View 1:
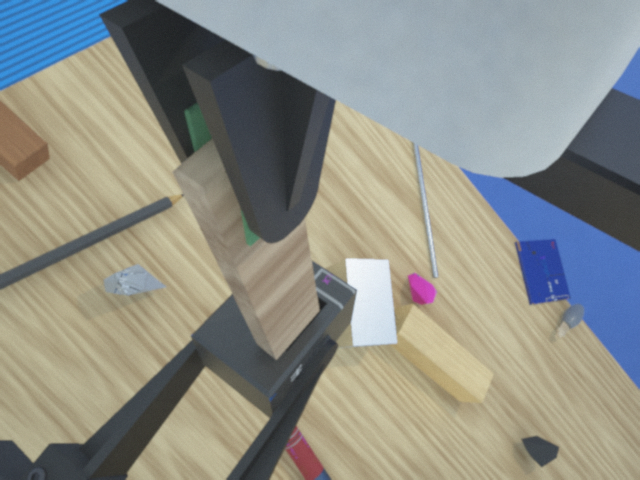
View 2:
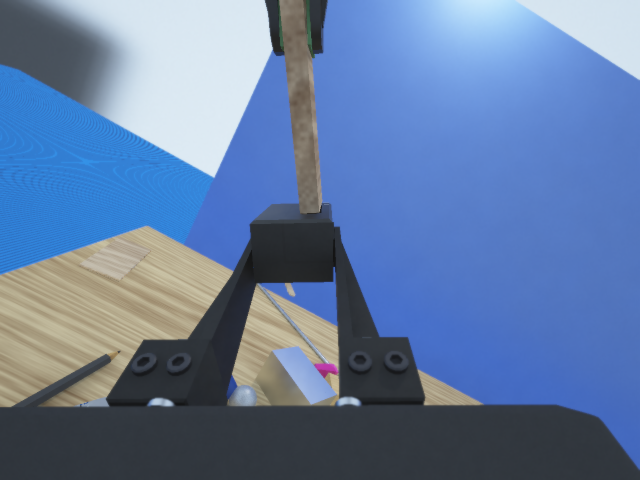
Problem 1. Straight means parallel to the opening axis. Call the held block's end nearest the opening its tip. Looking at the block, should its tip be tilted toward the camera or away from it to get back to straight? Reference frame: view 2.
toward
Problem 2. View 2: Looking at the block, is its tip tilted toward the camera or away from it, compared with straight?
away
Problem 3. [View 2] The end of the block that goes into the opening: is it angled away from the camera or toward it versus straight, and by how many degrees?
Away from the camera, 5°
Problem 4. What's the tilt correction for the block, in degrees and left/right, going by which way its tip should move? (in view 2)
3° left
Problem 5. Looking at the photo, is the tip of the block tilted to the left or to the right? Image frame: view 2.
To the right.
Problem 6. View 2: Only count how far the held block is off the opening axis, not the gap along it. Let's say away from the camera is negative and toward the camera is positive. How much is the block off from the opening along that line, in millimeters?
+4.1 mm
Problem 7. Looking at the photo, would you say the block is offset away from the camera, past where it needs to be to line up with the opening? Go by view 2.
No
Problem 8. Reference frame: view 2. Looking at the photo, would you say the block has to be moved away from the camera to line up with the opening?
Yes
